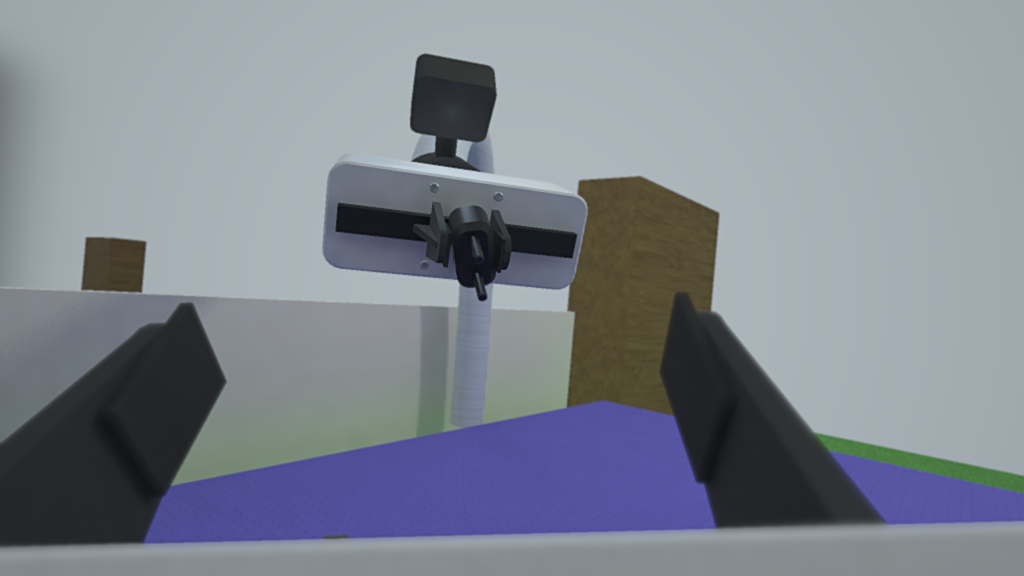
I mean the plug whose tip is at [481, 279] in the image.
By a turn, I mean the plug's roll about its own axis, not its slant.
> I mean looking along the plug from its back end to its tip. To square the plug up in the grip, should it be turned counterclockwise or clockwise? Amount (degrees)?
Counterclockwise, 16°
